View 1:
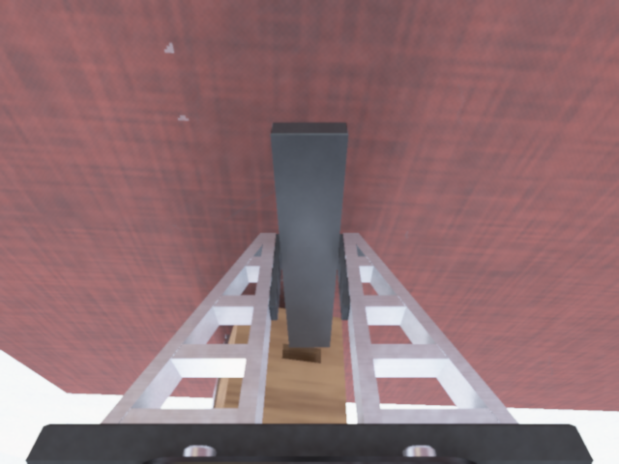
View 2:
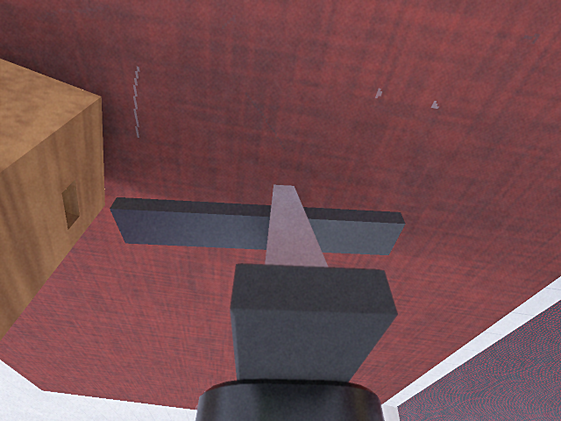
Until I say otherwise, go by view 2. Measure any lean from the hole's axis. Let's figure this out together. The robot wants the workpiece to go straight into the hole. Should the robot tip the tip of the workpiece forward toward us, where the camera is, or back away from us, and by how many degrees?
Forward toward us, 11 degrees.
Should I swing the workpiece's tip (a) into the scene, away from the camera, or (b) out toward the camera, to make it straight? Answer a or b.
b
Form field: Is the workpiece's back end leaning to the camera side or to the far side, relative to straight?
The back end leans 11° to the camera side.
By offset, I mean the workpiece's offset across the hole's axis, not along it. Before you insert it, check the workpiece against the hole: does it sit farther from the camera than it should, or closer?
Closer
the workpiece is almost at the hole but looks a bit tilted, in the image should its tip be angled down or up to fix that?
its tip should be angled up.
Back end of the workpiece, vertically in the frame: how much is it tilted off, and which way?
14°, up
